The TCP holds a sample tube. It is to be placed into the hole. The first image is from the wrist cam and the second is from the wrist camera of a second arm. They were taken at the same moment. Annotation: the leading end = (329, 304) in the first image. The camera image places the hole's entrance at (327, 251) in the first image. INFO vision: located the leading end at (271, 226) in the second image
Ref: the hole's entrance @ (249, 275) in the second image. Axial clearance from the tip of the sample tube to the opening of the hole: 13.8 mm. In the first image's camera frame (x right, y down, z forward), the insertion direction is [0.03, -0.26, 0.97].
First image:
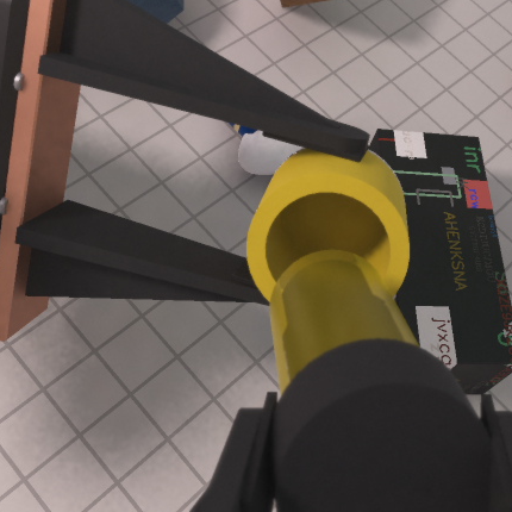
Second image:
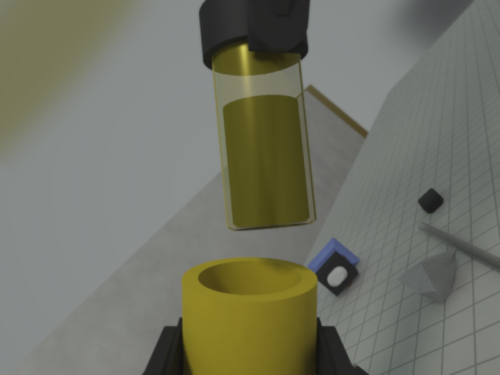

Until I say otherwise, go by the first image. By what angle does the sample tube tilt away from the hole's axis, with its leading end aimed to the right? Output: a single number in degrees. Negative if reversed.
-10

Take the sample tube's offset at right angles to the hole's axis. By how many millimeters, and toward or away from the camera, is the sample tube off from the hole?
7 mm away from the camera.

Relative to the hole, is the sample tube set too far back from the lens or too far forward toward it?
Too far back from the lens, 7 mm.

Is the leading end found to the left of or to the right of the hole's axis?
Right

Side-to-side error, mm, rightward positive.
2 mm

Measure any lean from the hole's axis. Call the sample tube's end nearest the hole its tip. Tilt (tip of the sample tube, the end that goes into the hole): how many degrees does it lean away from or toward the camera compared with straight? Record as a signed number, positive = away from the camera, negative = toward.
5°

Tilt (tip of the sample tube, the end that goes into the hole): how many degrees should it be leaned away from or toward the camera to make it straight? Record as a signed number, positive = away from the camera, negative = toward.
-5°
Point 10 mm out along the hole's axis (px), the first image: (324, 268)
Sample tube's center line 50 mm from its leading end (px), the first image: (369, 429)
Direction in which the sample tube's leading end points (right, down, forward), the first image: [-0.16, -0.20, 0.97]
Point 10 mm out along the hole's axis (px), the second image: (249, 241)
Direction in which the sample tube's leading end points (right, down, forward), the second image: [0.09, 0.99, -0.06]
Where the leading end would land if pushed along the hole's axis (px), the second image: (271, 272)
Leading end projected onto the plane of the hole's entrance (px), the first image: (332, 279)

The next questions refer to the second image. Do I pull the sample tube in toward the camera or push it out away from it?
Pull it in toward the camera, 3 mm.
